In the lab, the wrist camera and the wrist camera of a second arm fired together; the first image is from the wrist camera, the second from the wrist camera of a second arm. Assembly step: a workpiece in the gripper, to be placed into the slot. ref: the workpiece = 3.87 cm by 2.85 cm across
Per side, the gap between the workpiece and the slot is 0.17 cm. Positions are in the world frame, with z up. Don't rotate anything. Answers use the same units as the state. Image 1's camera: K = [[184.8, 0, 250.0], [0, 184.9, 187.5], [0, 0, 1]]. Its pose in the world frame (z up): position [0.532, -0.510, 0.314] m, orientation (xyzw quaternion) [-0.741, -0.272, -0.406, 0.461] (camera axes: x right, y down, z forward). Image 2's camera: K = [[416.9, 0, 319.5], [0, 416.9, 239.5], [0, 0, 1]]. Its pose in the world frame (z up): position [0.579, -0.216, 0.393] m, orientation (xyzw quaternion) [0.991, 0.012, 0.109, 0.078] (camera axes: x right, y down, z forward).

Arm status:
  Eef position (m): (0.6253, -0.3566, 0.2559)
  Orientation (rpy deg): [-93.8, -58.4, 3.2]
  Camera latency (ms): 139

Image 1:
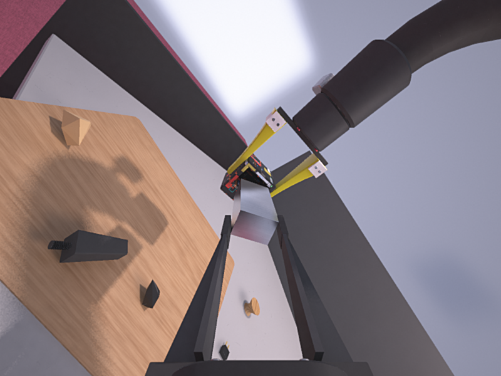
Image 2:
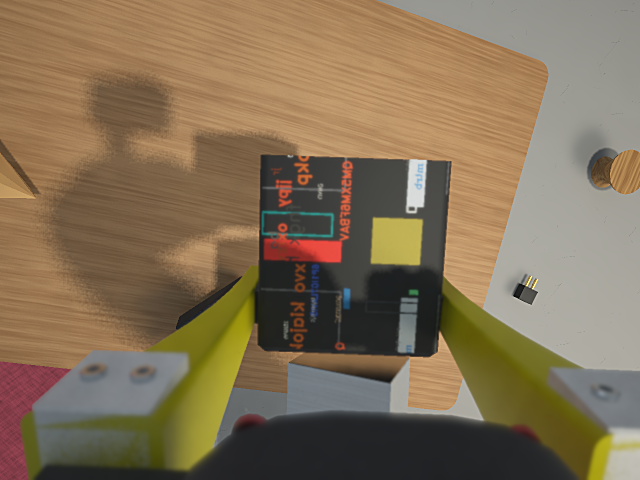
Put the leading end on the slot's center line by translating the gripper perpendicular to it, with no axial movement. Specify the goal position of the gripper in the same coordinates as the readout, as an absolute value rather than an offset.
(0.6207, -0.3565, 0.2586)
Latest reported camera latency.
139 ms
